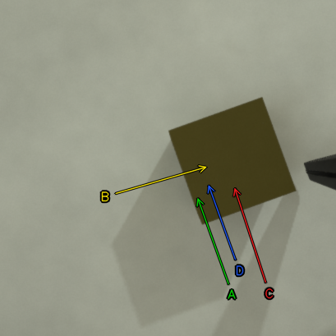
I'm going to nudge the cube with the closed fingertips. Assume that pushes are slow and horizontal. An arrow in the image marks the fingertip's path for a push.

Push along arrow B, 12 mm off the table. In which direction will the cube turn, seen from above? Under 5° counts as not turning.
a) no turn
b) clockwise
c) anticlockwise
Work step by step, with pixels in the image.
The push goes from (115, 193) to (205, 167).
In the image, it goes mostly right.
The center of mass is at (225, 162).
The push's line passes through the center of mass.
Pushing right, through the center of mass, slides it with almost no turn.
Answer: a
